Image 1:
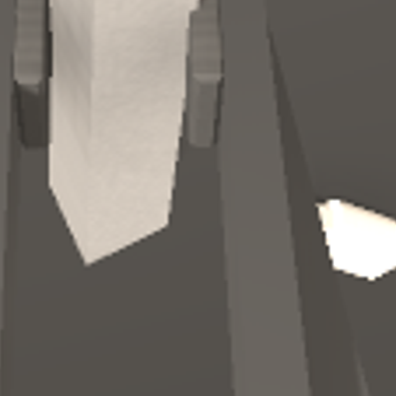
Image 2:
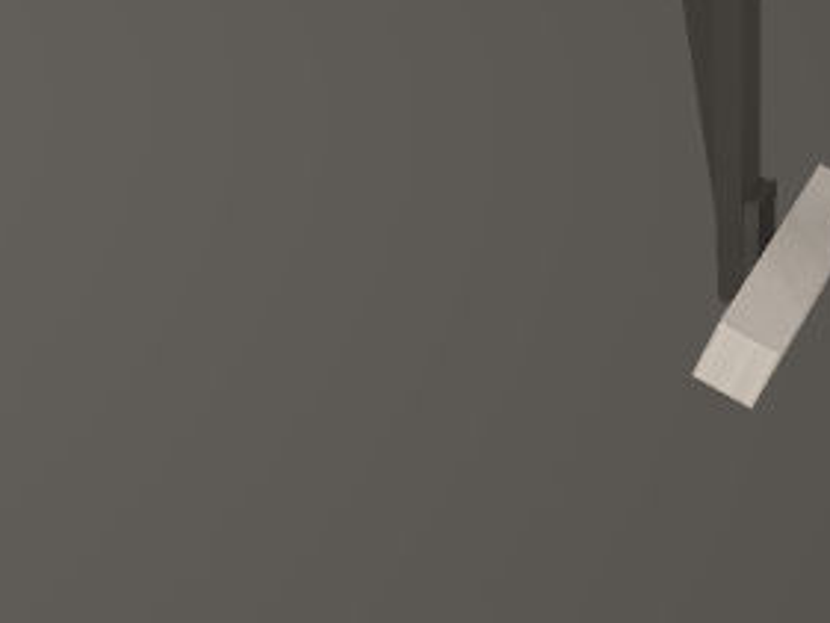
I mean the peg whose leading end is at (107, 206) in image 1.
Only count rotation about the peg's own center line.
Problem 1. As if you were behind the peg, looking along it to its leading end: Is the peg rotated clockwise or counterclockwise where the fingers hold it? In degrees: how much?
counterclockwise, 25°
